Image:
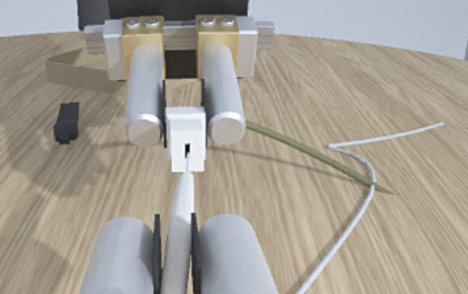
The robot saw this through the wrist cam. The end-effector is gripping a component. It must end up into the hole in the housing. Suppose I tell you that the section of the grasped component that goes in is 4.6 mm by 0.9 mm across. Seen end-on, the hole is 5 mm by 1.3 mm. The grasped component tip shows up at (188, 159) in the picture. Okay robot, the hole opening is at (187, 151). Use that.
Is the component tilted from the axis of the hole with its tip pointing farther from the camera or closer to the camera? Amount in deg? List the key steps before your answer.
Tip at (188, 159)
50 mm back along its center line: (176, 269)
If it were straight, that would be at (198, 249)
The difference has a component of 19.8 px farther from the camera
At about 4.06 px/mm, that's 19.8 / 4.06 = 4.9 mm
Its rear end leans asin(4.9 / 50) = 6° that way, so its tip points closer to the camera
Answer: 6° closer

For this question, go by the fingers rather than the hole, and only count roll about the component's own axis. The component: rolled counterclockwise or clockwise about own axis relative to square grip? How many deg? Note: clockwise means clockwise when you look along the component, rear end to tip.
2° clockwise

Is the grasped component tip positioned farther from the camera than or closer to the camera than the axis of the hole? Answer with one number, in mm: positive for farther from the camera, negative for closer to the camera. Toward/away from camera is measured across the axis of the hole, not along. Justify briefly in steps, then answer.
Tip at (188, 159), hole at (187, 151)
Gap along the axis ≈ 11.9 mm
Pushed straight in, it lands at (187, 146)
Its miss has a component of 5.1 px closer to the camera
Scale that way ≈ 2.93 px/mm
Offset = 5.1 / 2.93 = 1.7 mm
Answer: -1.7

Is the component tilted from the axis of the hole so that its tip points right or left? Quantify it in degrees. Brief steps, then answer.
Tip at (188, 159)
50 mm back along its center line: (176, 269)
If it were straight, that would be at (198, 249)
The difference has a component of 24.4 px left
At about 4.84 px/mm, that's 24.4 / 4.84 = 5.0 mm
Its rear end leans asin(5.0 / 50) = 6° that way, so its tip points right
Answer: 6° right

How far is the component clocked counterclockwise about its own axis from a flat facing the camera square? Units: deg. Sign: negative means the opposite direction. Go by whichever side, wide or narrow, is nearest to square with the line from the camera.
+4
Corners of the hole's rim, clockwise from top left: (185, 143), (189, 143), (189, 158), (185, 158)
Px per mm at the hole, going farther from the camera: 2.9
